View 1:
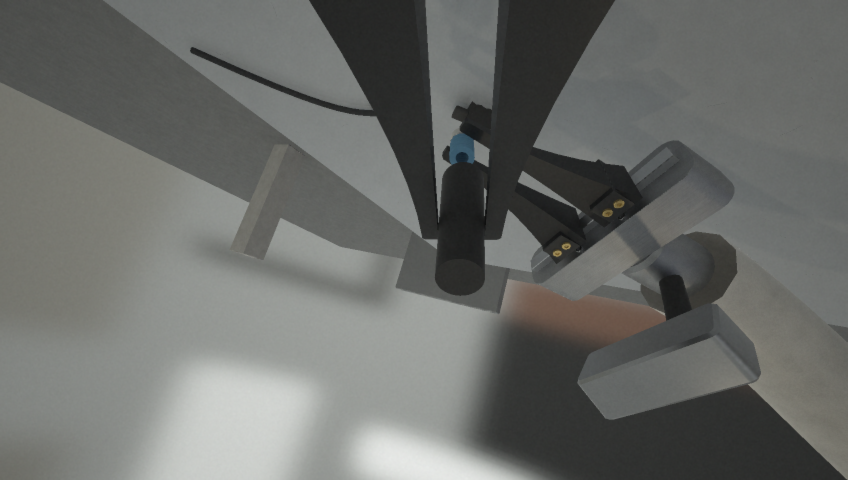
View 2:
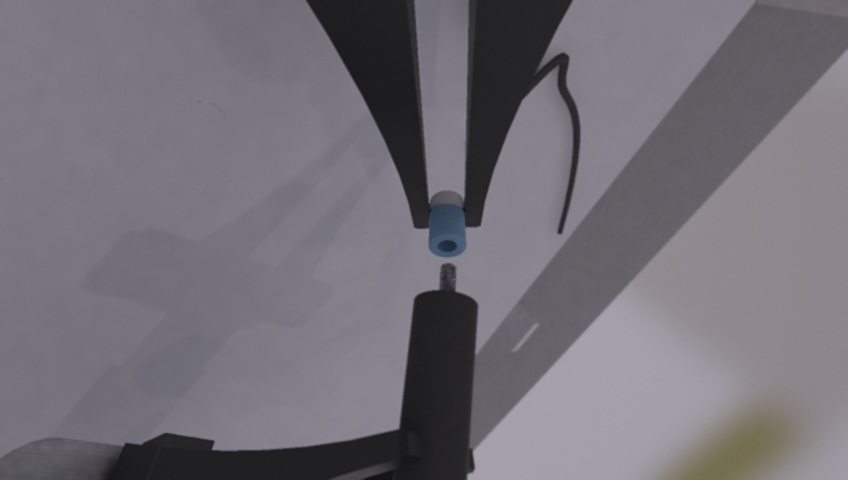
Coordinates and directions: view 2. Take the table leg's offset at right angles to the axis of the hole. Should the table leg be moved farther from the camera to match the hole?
Yes
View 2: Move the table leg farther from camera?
Yes
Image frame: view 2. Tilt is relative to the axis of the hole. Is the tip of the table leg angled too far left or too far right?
Too far right
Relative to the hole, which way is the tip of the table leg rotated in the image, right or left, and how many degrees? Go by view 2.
Right, 5 degrees
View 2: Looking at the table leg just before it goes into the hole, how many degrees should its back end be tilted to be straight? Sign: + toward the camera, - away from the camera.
+5°
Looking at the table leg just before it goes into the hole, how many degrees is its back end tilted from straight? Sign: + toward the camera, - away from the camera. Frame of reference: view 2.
-5°
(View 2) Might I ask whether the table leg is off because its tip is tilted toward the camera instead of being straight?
Yes
